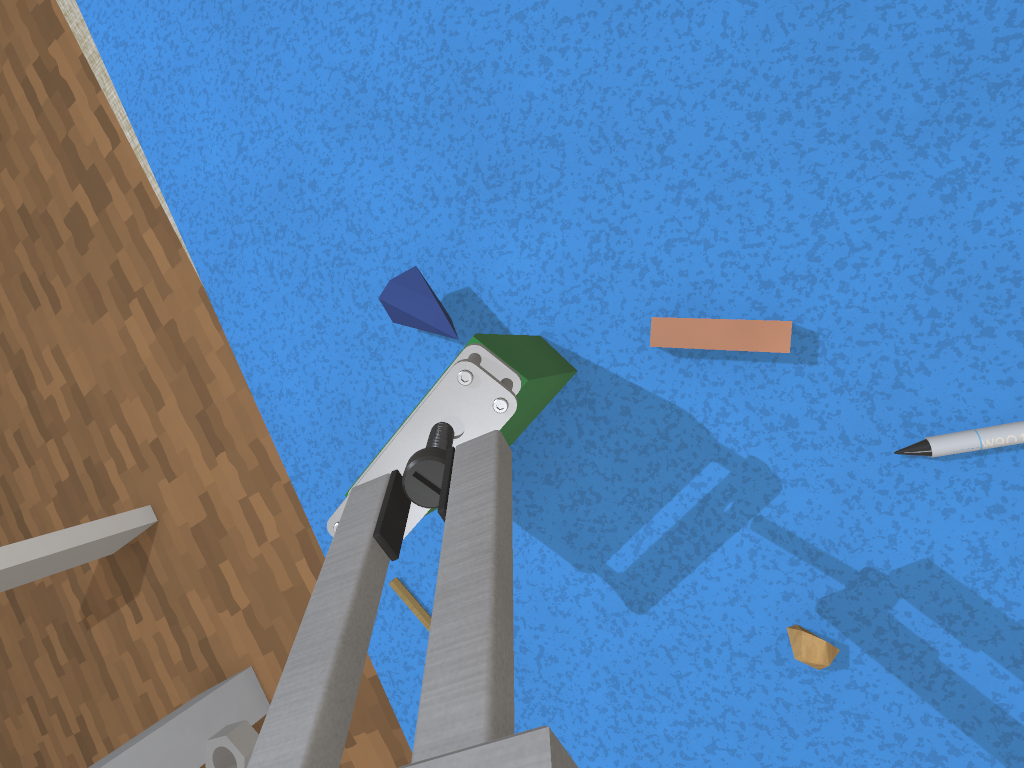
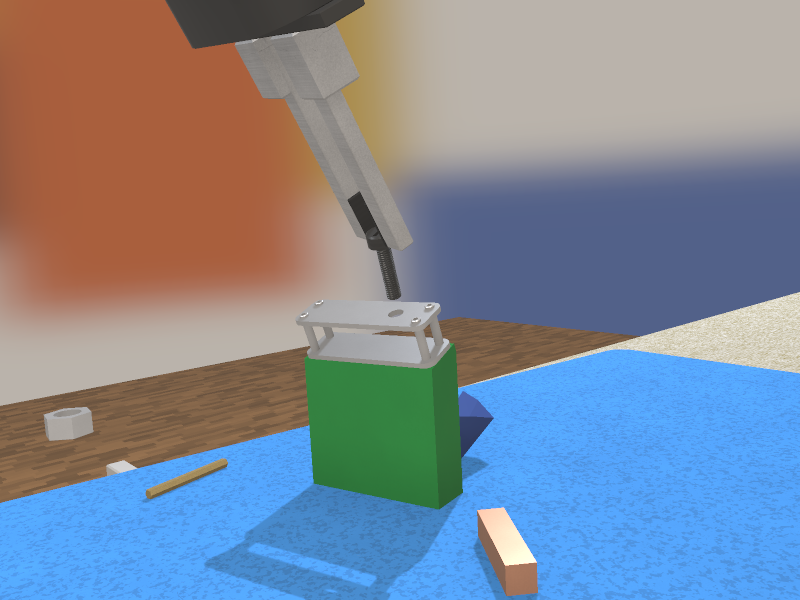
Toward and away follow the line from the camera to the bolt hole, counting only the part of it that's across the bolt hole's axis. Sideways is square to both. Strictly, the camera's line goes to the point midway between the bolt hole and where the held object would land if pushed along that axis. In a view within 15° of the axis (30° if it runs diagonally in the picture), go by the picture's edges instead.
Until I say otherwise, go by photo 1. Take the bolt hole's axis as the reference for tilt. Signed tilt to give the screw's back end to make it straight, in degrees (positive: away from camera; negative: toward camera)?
+5°
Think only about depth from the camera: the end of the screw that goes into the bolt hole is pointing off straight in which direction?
Away from the camera
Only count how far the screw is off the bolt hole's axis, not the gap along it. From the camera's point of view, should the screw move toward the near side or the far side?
Toward the far side.
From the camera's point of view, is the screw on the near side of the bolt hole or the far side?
The near side.
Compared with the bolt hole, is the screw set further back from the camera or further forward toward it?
Further forward
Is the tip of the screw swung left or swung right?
It's swung left.
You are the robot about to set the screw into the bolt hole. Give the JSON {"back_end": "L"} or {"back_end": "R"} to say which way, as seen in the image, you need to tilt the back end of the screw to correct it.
{"back_end": "L"}
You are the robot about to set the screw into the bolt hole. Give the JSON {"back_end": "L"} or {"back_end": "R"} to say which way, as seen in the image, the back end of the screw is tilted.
{"back_end": "R"}
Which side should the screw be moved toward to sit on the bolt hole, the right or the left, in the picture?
right
